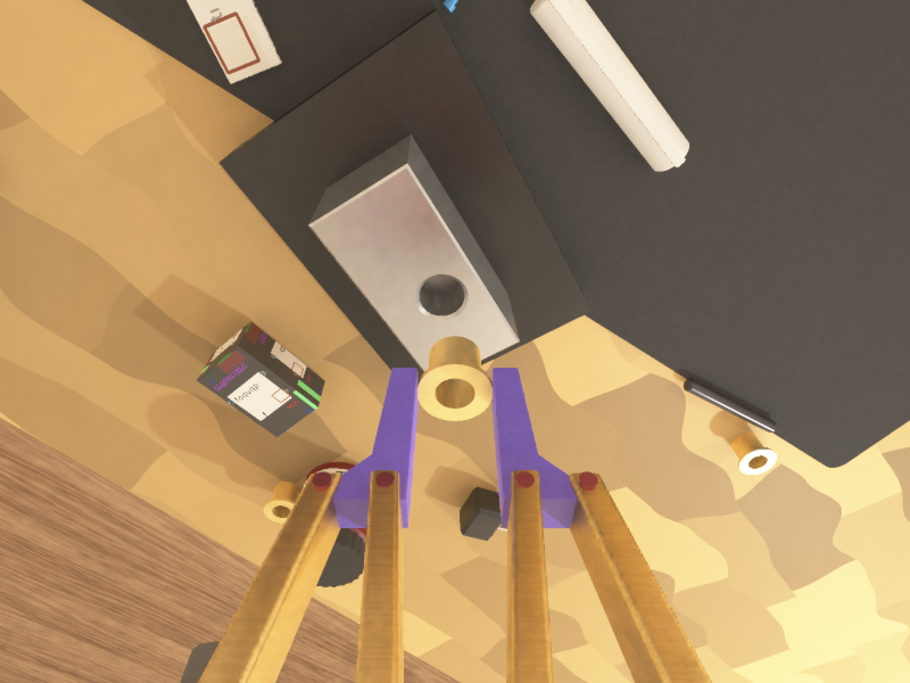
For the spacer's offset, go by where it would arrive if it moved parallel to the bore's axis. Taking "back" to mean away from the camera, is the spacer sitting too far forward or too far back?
too far forward
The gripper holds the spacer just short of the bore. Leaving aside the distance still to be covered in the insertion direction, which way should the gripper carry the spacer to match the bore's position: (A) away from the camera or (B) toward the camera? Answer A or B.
A
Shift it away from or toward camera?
Away
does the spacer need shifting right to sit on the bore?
no
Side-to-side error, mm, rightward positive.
3.6 mm
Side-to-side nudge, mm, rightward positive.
-3.6 mm
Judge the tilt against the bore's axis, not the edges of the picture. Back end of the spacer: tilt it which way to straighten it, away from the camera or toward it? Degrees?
Toward the camera, 3°
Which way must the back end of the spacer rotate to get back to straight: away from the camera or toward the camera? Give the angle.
Toward the camera, 3°
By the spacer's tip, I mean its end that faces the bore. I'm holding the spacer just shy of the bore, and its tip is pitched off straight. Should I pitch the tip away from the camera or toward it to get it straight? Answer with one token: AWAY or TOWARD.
AWAY
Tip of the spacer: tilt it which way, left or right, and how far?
2° to the left
